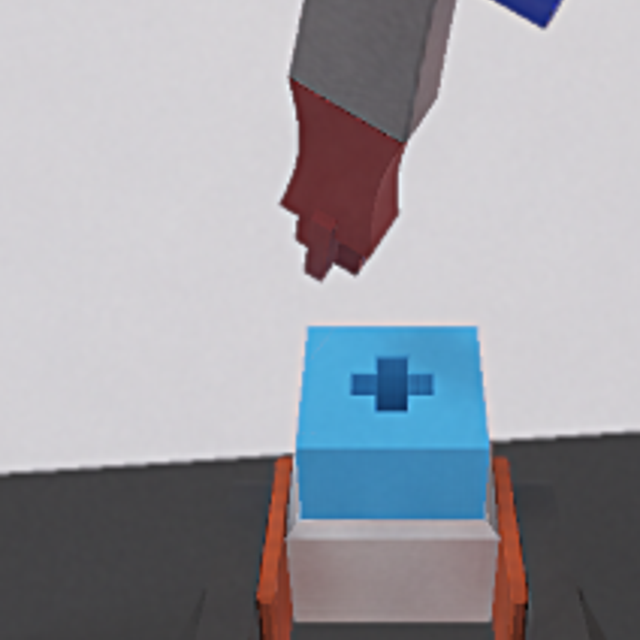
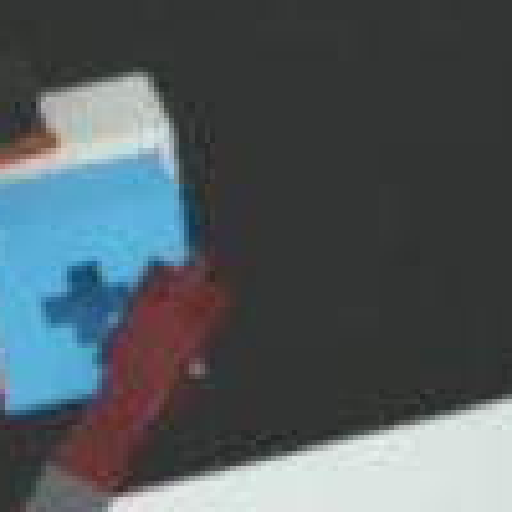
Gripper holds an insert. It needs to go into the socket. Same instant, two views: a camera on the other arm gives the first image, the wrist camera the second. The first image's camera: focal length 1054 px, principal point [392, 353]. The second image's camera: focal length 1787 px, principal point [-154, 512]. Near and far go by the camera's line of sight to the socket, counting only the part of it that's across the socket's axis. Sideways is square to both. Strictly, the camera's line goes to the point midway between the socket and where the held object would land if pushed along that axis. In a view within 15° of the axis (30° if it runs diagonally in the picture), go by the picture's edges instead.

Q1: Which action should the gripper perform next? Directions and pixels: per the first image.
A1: Tilt the insert's rear end 7° left and 31° to the far side, pivoting on its tip. Roll it 28° counterclockwise, as seen from its rear end. Shift the insert 5.8 mm right and 7.6 mm to the near side. Then guide it straight in.
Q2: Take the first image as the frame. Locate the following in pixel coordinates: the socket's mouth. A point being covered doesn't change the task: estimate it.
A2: [392, 382]
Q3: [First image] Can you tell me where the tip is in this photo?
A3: [330, 251]
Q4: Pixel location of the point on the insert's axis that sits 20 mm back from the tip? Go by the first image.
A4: [351, 147]
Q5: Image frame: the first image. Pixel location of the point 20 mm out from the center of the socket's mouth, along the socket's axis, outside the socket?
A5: [392, 212]
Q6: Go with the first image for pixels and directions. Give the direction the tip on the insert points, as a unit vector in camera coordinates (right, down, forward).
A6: [-0.14, 0.33, 0.93]
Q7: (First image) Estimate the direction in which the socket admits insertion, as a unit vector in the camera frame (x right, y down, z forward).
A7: [0.00, 0.76, 0.65]
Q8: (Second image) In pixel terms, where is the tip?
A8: [186, 282]
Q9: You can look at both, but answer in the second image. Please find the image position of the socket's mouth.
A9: [89, 306]
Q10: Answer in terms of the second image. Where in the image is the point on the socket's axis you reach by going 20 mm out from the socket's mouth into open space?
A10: [126, 418]
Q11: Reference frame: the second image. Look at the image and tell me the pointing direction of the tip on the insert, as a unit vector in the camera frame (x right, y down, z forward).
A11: [0.43, -0.68, 0.60]
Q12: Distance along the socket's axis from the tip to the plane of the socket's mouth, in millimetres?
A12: 10.8 mm
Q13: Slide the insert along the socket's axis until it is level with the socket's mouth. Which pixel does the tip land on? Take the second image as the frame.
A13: [163, 228]
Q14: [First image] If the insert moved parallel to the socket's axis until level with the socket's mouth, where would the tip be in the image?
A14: [334, 336]
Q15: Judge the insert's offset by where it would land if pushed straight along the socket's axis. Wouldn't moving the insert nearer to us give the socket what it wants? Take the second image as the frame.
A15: No
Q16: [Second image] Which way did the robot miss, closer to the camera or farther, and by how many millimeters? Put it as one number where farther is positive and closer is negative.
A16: -4.5 mm
